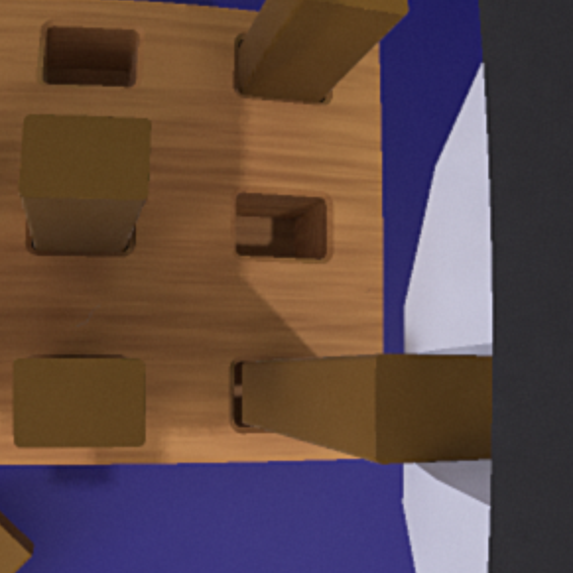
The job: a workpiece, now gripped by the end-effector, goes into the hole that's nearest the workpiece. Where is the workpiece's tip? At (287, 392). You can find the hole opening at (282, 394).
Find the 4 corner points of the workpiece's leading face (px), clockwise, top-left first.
(241, 361), (332, 362), (331, 423), (241, 424)
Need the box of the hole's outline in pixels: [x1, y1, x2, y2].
[234, 361, 328, 428]
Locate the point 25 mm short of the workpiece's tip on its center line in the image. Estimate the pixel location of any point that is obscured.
(321, 396)
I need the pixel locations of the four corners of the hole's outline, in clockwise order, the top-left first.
(235, 361), (328, 362), (327, 426), (234, 428)
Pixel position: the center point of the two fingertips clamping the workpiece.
(422, 405)
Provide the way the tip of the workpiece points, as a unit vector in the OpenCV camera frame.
[-0.28, -0.01, 0.96]
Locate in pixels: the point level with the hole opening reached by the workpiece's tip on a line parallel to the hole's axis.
(282, 392)
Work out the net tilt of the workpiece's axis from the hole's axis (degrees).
0
